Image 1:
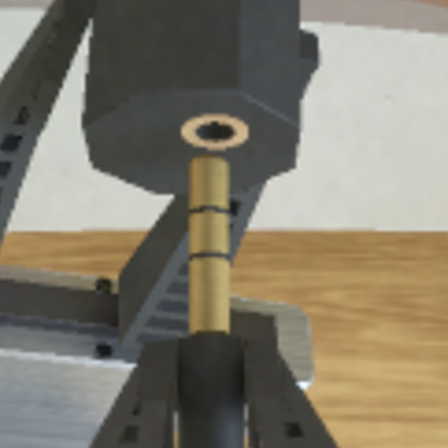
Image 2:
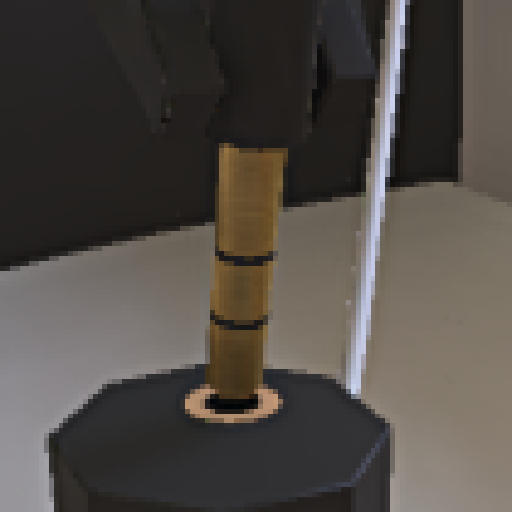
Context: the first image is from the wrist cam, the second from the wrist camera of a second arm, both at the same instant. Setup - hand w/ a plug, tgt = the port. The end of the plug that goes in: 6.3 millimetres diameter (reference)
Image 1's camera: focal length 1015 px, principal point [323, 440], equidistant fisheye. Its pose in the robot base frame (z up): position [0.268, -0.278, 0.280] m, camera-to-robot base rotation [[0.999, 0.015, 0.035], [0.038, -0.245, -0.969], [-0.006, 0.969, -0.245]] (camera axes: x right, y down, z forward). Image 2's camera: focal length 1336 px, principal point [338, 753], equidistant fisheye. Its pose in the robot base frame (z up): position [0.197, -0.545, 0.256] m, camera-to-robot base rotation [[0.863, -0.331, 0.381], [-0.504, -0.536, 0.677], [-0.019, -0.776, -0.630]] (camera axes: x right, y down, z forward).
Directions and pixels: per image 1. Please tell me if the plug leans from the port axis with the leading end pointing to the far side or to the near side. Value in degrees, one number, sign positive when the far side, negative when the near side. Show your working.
If it were straight, the plug would be seen about 61° from end-on
It's seen about 70° from end-on
Its back end leans 70 - 61 = 9° to the far side, so its leading end points to the near side
Final answer: -9
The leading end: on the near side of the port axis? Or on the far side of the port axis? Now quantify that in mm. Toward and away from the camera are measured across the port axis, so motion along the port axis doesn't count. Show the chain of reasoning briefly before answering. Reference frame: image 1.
Image 1: leading end at [207, 159], port at [215, 132]
Image 2: leading end at [233, 388], port at [232, 402]
Let g be the gap along the axis, d the offset away from image 1's camera, and s the offset to the right in image 1
s ≈ -1.1 mm
In image 1 it looks 4.5 mm out along the axis: 0.86 g + 0.5 d = 4.5
In image 2 it looks 1.5 mm out along the axis: 0.91 g - 0.39 d + 0.15 s = 1.5
Solving: g = 3.3 mm, d = 3.4 mm
Final answer: 3.4 mm to the far side
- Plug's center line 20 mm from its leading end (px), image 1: [208, 277]
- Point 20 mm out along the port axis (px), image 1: [213, 244]
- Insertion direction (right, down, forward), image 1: [-0.02, -0.98, 0.22]
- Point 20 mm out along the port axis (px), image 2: [229, 232]
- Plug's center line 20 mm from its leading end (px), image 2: [246, 221]
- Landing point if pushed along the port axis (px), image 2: [234, 415]
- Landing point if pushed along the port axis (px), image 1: [208, 142]
